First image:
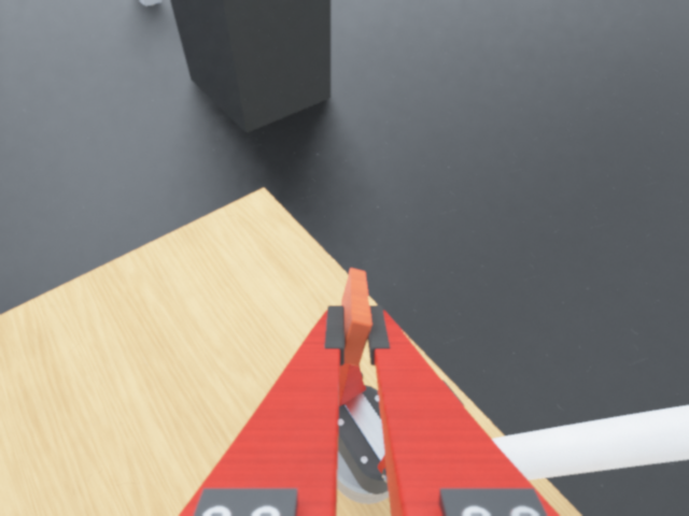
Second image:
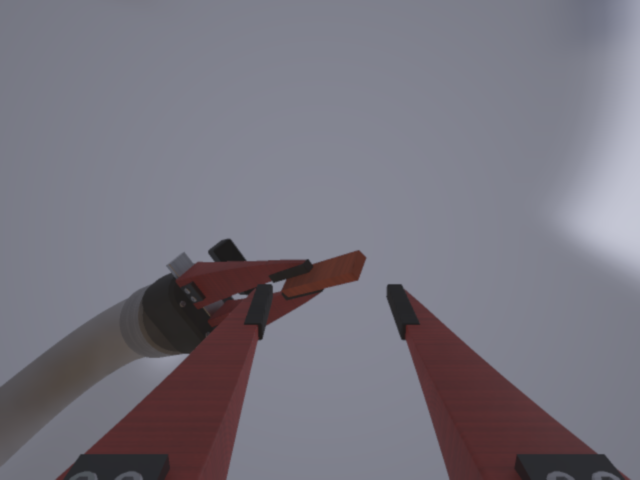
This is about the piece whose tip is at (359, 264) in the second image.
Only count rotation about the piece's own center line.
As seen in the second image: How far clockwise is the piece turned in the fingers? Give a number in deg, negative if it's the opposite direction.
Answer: -15
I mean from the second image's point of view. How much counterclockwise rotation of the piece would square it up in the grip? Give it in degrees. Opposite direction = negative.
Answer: -15
